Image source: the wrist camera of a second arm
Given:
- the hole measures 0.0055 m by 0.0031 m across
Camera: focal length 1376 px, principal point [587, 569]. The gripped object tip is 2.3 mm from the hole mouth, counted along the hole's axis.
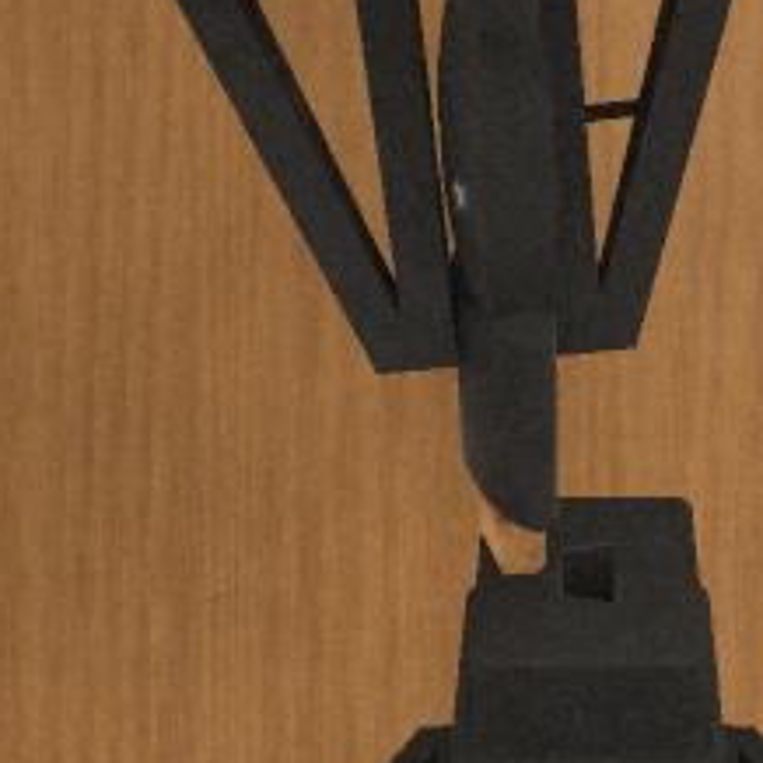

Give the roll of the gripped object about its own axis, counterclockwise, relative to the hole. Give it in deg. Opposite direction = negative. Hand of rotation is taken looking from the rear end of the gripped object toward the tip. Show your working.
Across its tip, its midline runs from [497, 562] to [527, 555]
Matched to the hole, that would run from [496, 558] to [528, 559]
So it's rolled about 20° counterclockwise
Answer: +20

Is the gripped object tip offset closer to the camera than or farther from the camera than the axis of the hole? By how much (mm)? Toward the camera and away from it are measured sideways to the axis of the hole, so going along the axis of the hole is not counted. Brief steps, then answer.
Tip at [512, 559], hole at [587, 570]
Gap along the axis ≈ 2.3 mm
Pushed straight in, it lands at [513, 590]
Its miss has a component of 17.5 px closer to the camera
Scale that way ≈ 10.75 px/mm
Offset = 17.5 / 10.75 = 1.6 mm
Answer: 1.6 mm closer

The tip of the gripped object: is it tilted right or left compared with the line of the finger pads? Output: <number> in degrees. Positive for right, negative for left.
-4
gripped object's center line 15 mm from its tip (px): [502, 323]
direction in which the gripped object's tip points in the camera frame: [0.00, 0.78, 0.62]
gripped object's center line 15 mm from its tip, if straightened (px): [501, 323]
